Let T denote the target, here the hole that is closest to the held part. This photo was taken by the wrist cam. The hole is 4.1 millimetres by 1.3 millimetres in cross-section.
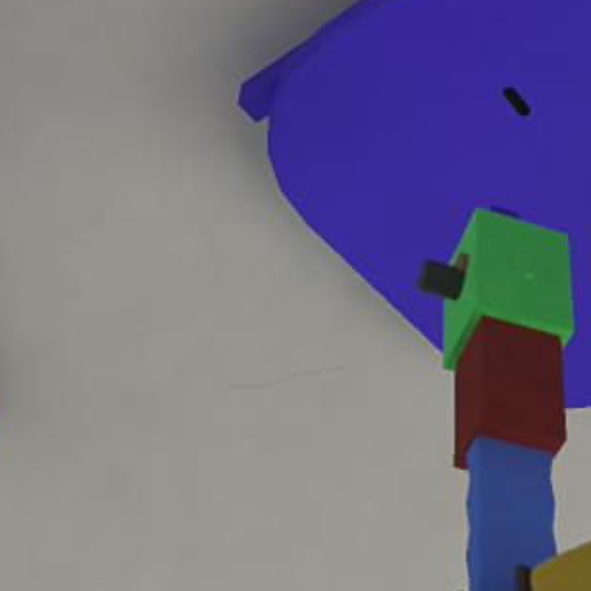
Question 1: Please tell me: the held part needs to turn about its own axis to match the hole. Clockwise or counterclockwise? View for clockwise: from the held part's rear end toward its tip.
Clockwise
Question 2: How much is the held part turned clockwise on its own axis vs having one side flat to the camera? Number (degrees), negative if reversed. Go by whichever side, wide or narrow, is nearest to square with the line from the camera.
23
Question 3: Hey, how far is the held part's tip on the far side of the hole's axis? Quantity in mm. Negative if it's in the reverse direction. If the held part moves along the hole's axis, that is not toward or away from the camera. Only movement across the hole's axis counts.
5.4
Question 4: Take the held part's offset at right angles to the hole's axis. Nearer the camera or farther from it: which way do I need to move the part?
Nearer the camera.
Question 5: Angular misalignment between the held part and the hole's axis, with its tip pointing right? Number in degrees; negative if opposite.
0
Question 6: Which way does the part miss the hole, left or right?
left
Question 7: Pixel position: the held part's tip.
[504, 210]
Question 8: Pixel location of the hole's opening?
[516, 101]
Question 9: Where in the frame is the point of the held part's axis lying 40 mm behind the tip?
[510, 517]
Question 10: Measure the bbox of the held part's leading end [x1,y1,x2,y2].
[490, 204, 518, 217]
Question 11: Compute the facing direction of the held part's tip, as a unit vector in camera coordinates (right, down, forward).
[-0.01, -0.82, 0.58]
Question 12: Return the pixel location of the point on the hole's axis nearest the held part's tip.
[519, 169]
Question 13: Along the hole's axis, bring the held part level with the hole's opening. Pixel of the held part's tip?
[502, 143]
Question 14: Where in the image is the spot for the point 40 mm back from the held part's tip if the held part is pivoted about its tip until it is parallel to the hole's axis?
[510, 517]
